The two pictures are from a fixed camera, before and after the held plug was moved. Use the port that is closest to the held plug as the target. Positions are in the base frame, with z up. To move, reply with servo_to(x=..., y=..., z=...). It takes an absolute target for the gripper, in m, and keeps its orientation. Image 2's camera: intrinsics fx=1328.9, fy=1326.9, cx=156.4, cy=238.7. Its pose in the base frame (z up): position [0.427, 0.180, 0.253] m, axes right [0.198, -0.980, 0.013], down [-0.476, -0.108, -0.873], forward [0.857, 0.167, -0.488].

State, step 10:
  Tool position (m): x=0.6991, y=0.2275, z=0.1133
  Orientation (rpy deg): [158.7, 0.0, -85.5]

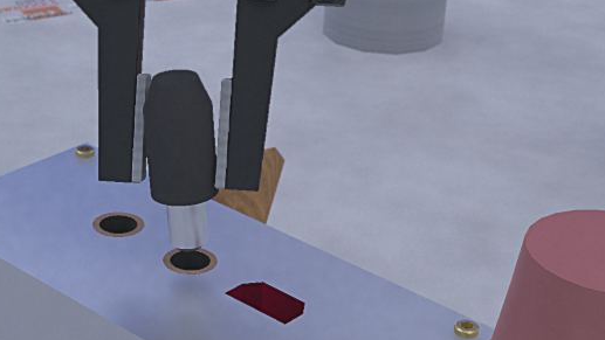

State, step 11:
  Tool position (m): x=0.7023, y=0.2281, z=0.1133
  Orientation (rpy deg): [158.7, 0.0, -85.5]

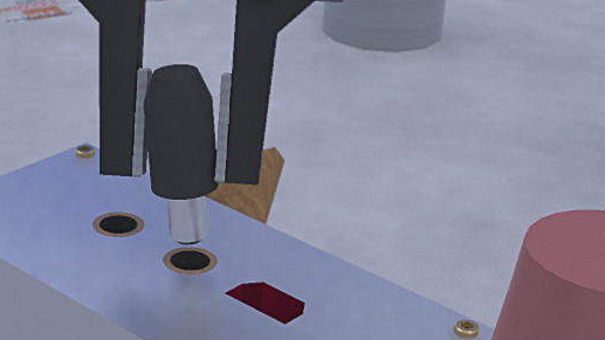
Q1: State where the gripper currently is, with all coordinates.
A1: x=0.7023, y=0.2281, z=0.1133
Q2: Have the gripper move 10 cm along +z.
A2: servo_to(x=0.7023, y=0.2281, z=0.2133)
